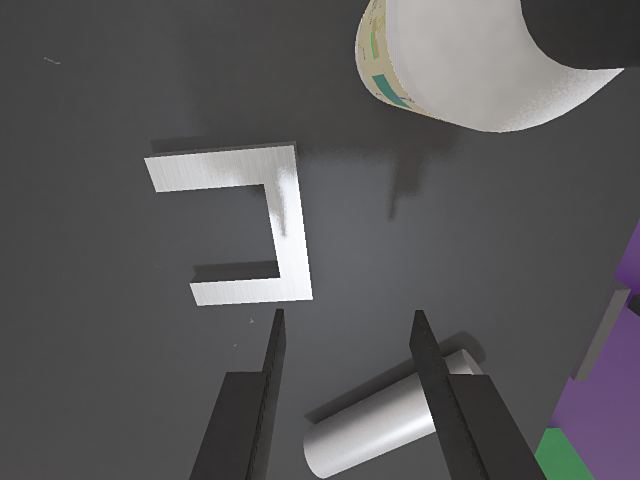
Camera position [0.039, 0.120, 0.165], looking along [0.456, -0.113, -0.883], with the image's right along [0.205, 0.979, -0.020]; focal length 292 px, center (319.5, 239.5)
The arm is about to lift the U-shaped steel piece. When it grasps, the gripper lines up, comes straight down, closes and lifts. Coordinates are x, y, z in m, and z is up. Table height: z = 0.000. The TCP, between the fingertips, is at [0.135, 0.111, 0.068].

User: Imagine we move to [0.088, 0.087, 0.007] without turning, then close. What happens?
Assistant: A finger hits the U-shaped steel piece on the way in.

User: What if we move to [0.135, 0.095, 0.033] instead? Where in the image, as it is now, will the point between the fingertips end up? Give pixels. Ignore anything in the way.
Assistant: [314, 285]

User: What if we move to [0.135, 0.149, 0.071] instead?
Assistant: [436, 320]

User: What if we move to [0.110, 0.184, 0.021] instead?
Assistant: [471, 206]

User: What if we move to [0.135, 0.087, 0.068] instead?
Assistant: [295, 333]
